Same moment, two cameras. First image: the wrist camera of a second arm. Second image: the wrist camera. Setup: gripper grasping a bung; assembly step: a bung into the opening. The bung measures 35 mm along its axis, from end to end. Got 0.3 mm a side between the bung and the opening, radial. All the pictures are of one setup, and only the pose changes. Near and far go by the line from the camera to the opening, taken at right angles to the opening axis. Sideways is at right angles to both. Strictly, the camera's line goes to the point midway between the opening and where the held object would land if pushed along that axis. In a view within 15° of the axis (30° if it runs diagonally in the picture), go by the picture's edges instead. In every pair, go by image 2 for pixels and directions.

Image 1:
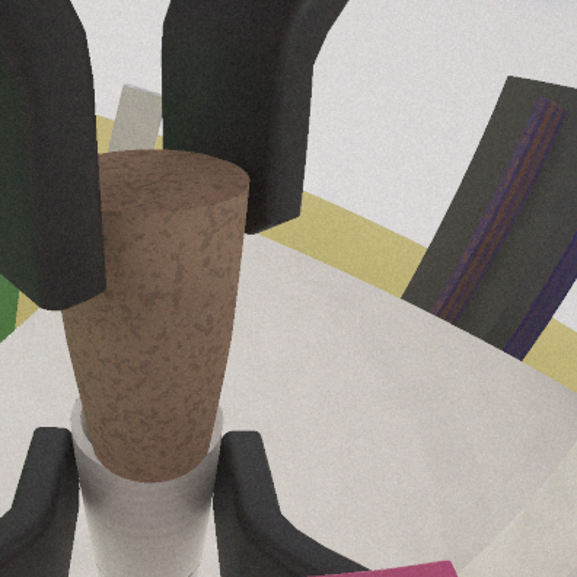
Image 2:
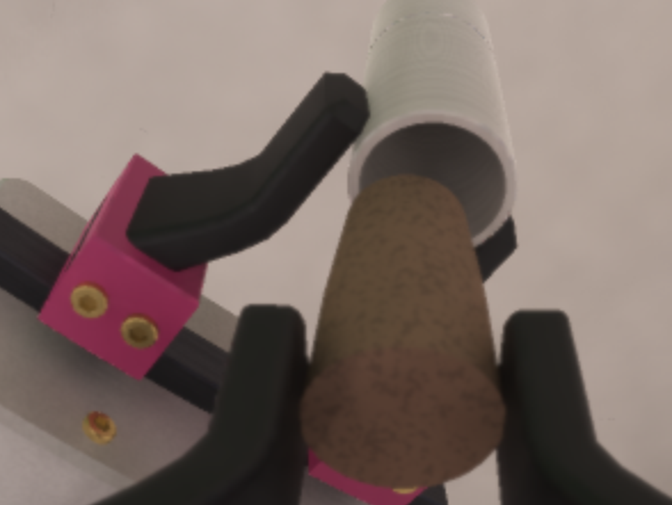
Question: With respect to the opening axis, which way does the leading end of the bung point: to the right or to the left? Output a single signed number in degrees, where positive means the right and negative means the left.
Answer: -1
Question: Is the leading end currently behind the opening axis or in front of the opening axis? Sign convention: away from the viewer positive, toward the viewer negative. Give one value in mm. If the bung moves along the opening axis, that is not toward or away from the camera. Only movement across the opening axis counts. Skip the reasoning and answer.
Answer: 5
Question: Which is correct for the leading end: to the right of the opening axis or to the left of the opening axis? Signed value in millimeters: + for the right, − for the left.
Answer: -3

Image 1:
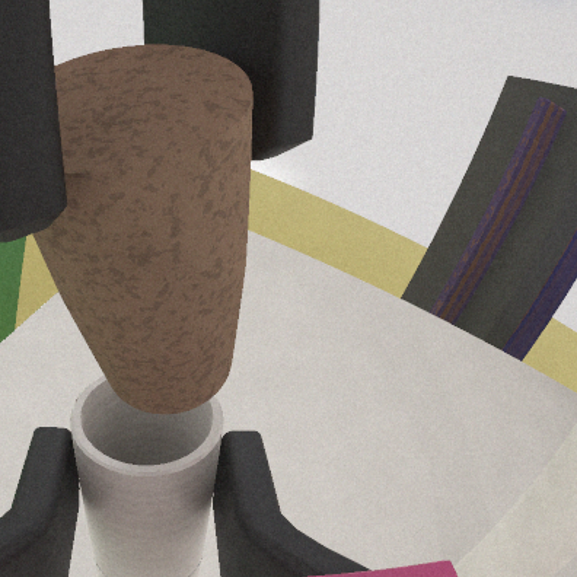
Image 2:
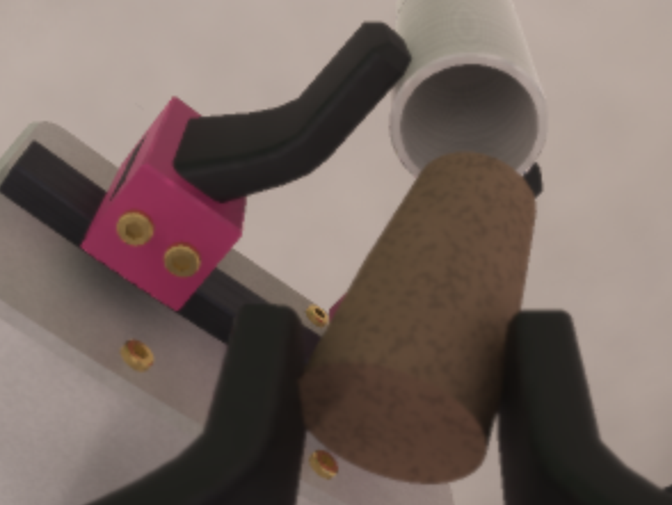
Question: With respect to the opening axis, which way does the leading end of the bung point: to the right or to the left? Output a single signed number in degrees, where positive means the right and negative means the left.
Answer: 18
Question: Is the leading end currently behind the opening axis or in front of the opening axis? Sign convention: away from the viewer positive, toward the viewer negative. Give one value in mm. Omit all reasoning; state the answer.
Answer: 4
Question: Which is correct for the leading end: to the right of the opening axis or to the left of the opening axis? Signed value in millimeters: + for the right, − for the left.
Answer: 0

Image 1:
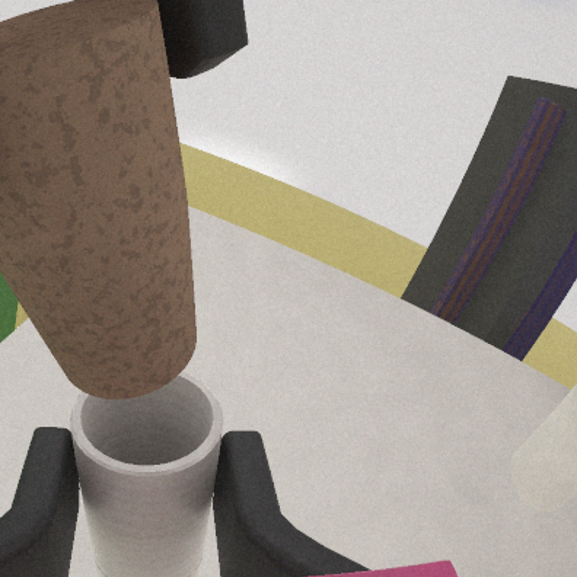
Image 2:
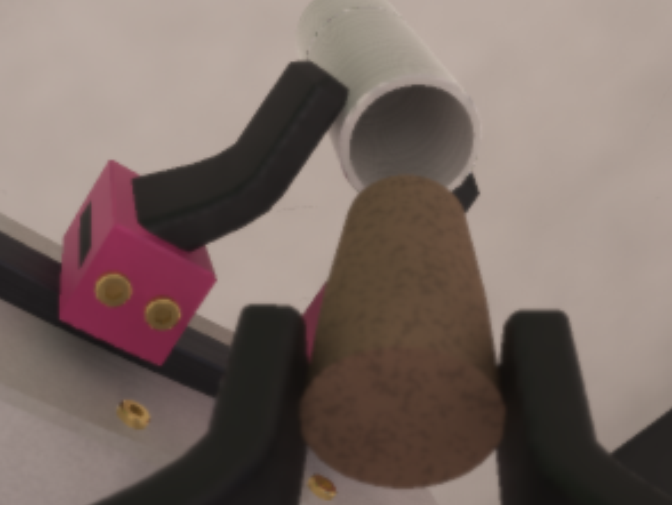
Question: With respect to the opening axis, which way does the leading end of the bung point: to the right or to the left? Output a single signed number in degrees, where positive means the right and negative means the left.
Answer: 13
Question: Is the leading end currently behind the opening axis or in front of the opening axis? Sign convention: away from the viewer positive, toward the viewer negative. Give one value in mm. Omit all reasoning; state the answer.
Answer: 1
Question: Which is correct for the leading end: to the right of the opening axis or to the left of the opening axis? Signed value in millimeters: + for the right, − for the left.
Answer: -6

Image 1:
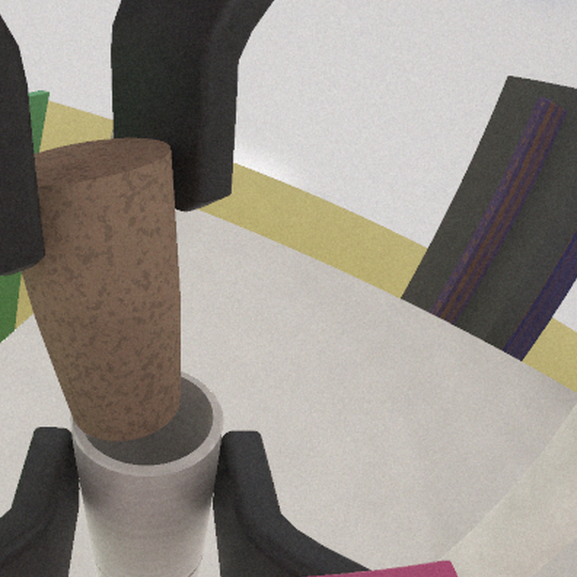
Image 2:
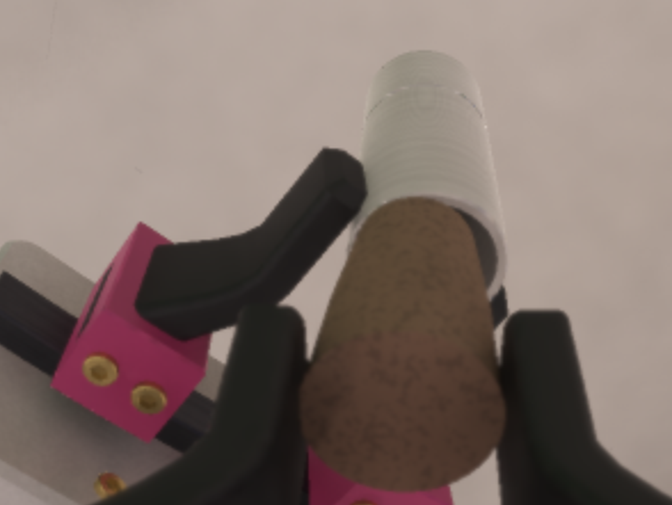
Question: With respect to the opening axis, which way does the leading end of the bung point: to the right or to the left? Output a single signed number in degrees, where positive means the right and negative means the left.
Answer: 2
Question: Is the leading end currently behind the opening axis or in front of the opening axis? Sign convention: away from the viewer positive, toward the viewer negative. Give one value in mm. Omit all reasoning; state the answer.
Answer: -3
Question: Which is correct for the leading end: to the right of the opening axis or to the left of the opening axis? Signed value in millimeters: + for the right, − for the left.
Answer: -2

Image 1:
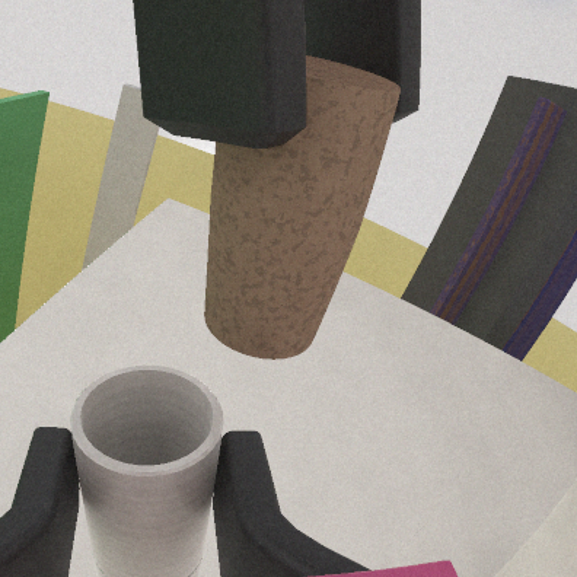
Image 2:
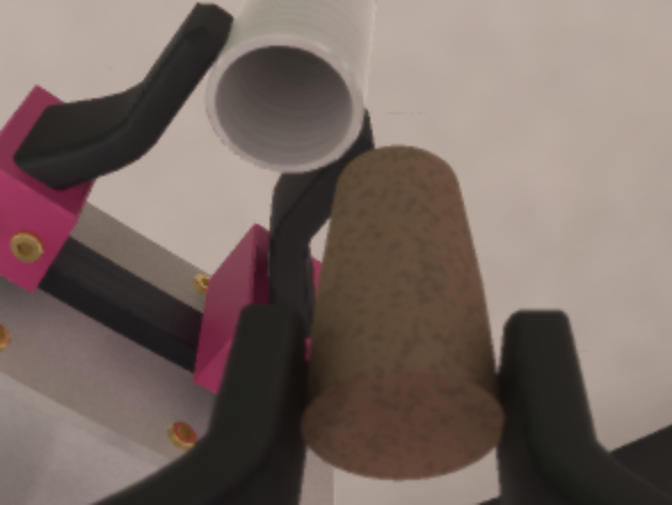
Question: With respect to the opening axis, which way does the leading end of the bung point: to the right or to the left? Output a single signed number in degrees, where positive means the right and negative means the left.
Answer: -3
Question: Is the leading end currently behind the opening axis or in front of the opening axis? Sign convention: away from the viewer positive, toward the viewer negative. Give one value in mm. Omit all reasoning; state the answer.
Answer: 3
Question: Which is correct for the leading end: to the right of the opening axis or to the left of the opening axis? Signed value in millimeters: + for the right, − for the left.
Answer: 16

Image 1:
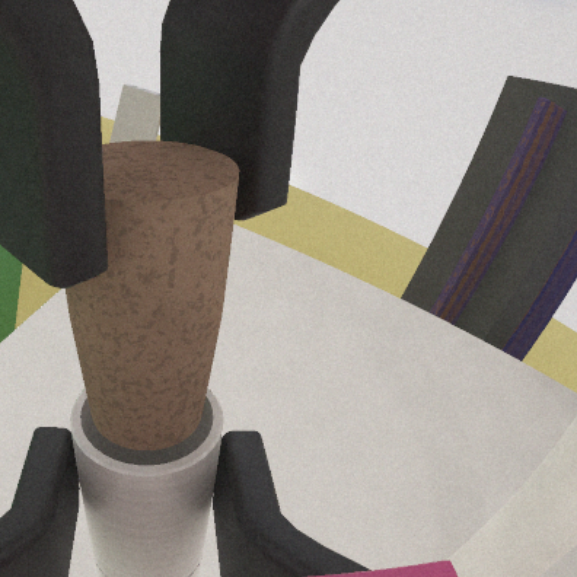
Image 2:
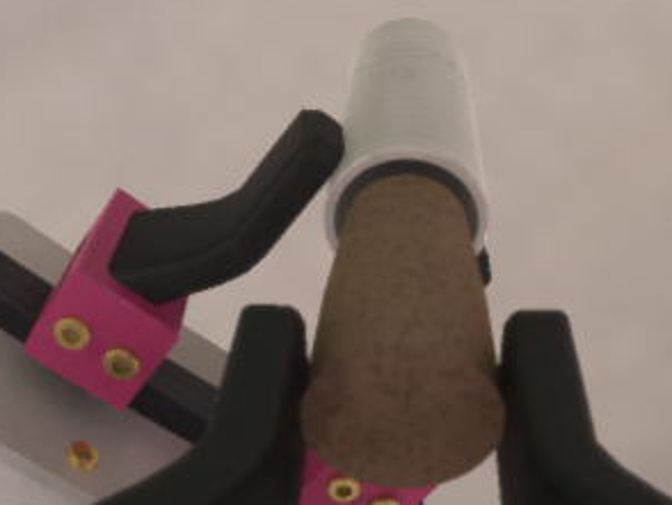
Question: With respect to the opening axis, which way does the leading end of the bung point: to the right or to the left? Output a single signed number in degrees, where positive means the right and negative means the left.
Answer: 0
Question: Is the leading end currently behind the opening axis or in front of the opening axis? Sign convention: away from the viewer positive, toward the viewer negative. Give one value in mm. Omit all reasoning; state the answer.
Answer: 0
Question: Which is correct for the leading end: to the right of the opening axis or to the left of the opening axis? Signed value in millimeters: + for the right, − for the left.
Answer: 0
